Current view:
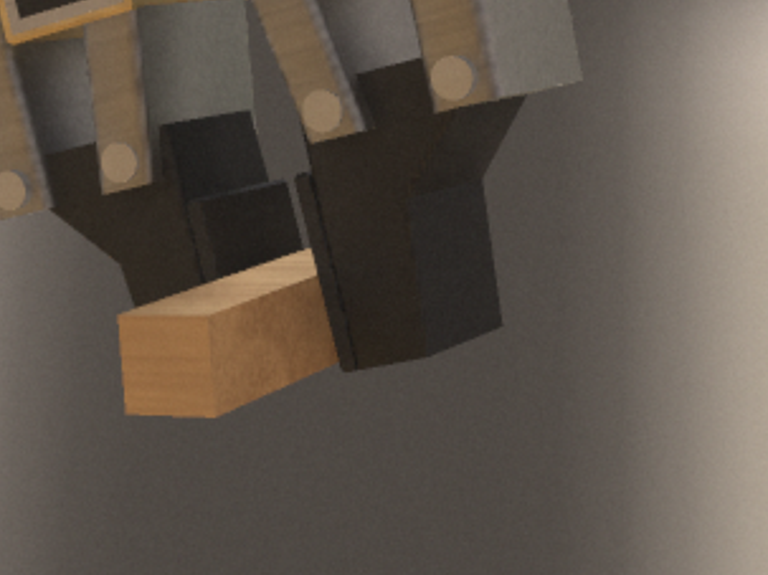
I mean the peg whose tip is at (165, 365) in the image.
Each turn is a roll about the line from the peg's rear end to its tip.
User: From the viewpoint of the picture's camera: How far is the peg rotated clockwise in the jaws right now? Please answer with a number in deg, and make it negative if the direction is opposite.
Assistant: 11
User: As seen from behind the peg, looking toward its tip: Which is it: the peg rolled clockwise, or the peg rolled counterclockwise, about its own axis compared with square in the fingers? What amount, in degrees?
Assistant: counterclockwise, 11 degrees
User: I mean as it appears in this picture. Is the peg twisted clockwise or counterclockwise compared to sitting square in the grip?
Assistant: clockwise
